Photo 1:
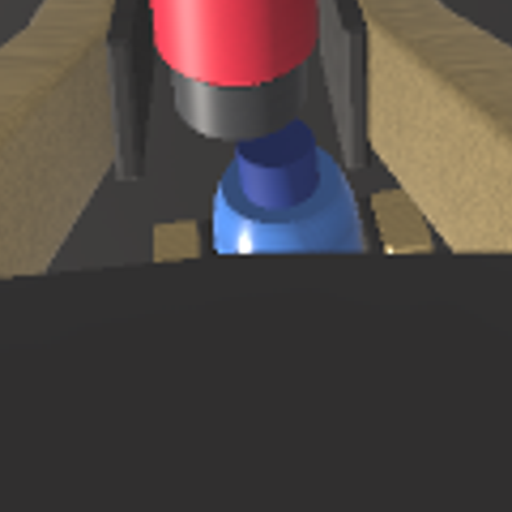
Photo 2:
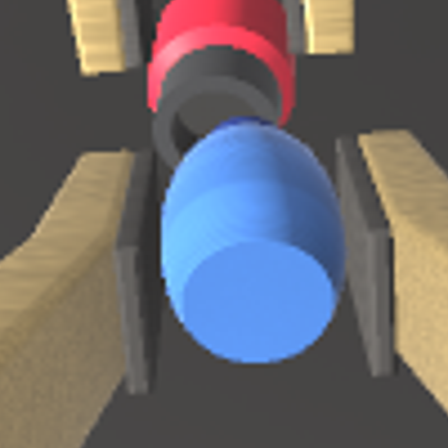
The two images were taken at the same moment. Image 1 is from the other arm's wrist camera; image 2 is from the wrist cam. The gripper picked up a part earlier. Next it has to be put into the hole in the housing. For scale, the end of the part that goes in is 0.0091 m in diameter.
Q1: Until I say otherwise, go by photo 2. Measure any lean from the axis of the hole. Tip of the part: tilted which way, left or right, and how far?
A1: 4° to the left

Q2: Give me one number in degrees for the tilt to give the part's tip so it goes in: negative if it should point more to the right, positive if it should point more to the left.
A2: -4°

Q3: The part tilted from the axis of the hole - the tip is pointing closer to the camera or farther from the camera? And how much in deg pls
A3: 2 deg farther

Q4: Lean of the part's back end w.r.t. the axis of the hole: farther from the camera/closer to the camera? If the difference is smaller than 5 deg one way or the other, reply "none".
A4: none

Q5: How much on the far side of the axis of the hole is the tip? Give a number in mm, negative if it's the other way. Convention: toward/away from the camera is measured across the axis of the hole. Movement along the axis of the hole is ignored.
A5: -1.8

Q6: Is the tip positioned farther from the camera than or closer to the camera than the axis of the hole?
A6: closer

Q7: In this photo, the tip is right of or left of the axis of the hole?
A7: right

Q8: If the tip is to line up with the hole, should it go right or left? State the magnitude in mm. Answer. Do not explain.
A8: 3.5 mm left
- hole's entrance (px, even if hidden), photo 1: x=239, y=95
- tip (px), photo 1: x=275, y=141
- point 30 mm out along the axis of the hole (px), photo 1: x=249, y=270
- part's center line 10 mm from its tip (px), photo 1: x=283, y=202
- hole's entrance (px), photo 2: x=216, y=131
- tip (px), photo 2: x=246, y=151
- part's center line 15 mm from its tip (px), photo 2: x=251, y=227
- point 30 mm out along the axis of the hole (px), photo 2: x=199, y=298
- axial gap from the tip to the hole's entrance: 6.3 mm
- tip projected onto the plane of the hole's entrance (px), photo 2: x=248, y=120
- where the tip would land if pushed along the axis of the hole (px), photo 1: x=273, y=99

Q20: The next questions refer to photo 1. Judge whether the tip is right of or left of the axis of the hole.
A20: right
